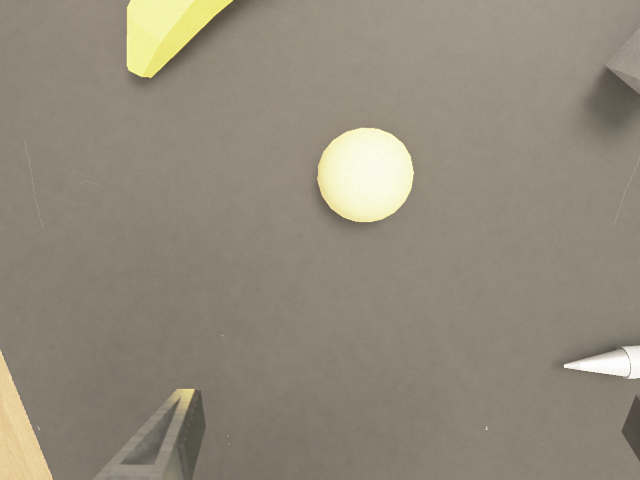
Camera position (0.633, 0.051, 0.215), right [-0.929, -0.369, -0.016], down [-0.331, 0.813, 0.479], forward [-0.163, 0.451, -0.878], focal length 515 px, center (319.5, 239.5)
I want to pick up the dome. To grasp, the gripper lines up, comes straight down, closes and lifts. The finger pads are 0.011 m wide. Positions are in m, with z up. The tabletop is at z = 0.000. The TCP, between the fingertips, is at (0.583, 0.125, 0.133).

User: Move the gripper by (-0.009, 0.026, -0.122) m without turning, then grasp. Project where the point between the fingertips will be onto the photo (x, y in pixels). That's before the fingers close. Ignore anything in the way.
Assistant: (367, 246)

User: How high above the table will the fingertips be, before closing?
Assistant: 0.011 m

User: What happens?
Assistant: The fingers miss it, and close on air.
